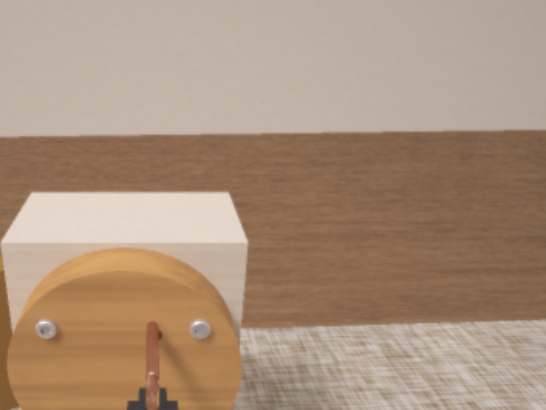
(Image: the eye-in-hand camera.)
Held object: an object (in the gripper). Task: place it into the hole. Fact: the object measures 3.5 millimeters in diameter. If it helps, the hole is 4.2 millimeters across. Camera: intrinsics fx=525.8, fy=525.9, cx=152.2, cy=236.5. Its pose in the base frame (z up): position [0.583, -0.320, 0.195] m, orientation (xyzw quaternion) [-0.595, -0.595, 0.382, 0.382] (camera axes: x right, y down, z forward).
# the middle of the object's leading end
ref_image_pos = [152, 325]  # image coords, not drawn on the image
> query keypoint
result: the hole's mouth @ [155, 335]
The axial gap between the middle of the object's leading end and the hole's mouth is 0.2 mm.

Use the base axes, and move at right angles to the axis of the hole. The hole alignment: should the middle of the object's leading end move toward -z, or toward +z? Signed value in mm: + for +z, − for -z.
-3.6
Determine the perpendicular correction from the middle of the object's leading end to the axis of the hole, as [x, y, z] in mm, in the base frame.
[0.0, 0.8, -3.6]
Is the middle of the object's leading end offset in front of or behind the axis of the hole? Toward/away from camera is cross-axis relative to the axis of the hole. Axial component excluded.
in front
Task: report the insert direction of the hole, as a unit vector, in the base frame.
[-1.00, 0.00, 0.00]
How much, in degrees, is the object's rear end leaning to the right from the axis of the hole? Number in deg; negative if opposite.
0
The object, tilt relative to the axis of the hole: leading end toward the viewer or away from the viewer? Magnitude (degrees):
1° toward
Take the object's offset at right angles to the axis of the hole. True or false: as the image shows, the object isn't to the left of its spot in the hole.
False
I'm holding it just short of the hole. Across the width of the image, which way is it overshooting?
To the left.
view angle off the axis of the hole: 35°
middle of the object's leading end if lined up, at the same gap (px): [155, 335]
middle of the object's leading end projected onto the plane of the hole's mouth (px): [152, 325]
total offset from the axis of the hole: 3.7 mm
